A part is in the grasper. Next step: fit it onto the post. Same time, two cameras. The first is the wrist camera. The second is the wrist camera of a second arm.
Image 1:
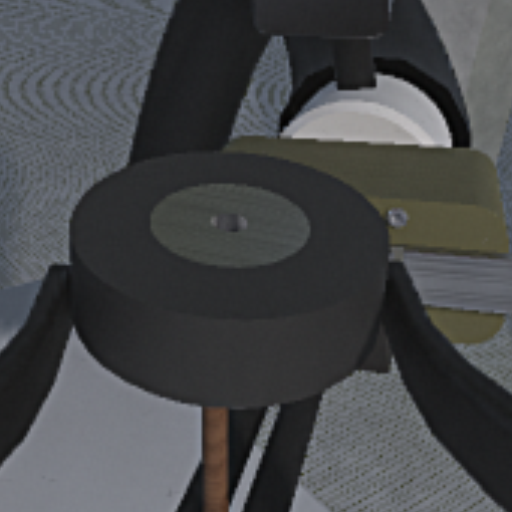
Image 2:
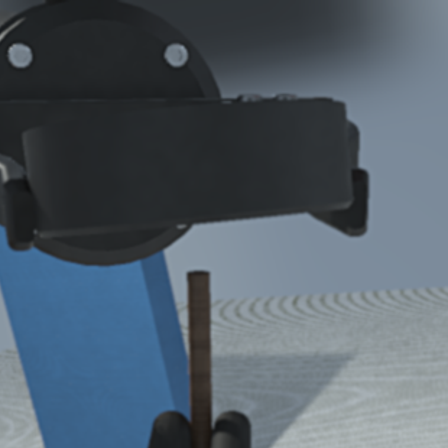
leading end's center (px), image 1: [225, 305]
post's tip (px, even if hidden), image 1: [213, 389]
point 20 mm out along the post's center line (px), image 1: [211, 245]
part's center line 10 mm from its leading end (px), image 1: [228, 241]
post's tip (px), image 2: [198, 272]
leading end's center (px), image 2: [195, 222]
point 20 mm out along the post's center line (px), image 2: [195, 125]
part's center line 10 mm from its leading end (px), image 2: [187, 144]
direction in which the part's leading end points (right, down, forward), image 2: [0.09, 0.97, 0.21]
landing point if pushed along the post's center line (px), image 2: [197, 283]
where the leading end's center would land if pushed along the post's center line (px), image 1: [225, 360]

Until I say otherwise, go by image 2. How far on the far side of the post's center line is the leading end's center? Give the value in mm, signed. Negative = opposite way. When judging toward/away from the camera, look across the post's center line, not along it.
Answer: -7

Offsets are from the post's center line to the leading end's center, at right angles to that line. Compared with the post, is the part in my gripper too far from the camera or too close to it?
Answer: It's too close to the camera.

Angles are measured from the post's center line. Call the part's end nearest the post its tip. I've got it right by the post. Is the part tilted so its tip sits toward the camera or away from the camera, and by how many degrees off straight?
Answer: Tip toward the camera, 8°

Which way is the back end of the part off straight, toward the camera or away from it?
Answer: Away from the camera, by 8°.

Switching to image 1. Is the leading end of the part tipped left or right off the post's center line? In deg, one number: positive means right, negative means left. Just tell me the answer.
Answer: -3

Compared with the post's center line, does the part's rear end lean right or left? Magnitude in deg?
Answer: 3° right

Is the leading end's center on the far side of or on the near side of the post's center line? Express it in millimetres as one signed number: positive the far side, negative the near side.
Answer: 7
